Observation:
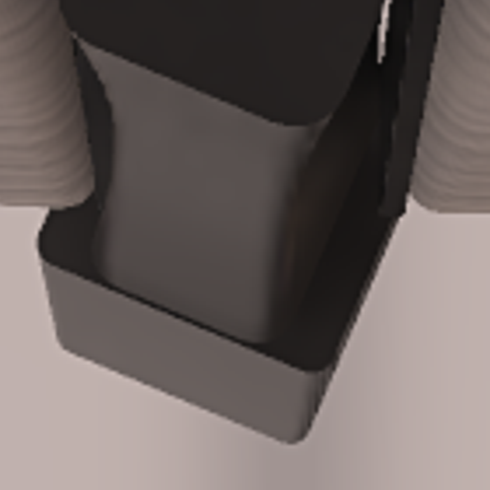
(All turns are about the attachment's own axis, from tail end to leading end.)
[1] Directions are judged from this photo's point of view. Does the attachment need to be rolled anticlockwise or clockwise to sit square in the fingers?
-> Anticlockwise
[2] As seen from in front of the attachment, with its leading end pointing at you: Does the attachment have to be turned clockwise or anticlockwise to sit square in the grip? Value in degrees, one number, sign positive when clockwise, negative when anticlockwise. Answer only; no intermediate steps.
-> +22.1
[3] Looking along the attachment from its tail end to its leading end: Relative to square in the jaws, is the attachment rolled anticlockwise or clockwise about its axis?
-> Clockwise
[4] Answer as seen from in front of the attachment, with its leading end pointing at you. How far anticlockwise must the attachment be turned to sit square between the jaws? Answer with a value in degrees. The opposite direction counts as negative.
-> -22.1
